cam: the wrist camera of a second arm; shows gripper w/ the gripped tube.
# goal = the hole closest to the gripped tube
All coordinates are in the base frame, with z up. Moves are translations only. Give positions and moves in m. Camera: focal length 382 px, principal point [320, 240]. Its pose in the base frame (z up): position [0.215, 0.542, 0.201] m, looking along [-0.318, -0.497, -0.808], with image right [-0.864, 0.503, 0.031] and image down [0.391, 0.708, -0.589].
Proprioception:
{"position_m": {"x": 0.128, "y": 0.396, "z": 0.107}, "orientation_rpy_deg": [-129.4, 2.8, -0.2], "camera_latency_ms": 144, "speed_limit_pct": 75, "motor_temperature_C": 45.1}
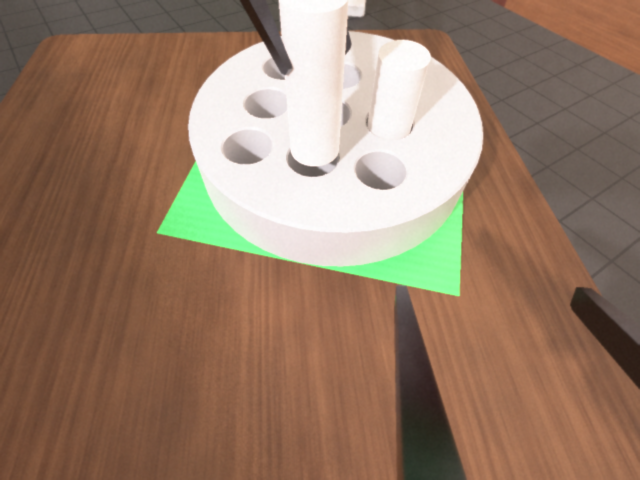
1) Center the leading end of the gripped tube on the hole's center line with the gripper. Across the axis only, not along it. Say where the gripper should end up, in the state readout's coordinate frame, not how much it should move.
{"x": 0.129, "y": 0.395, "z": 0.107}
